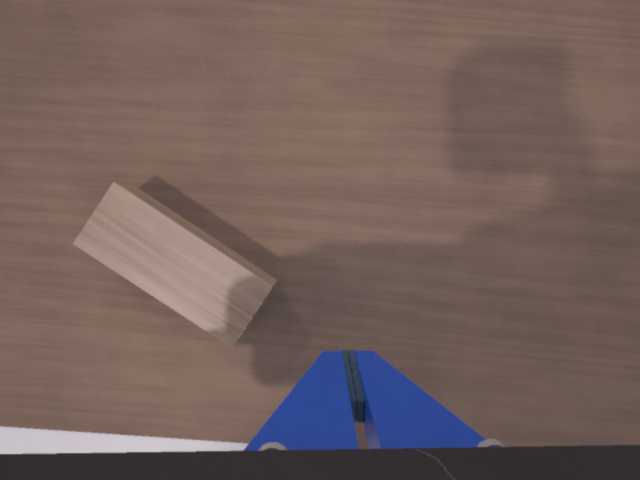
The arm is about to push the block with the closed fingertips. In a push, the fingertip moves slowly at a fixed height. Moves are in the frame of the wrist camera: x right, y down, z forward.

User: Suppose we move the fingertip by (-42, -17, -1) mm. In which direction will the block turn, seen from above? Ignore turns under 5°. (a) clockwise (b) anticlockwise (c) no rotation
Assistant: a

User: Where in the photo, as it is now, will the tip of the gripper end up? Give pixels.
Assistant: (217, 308)
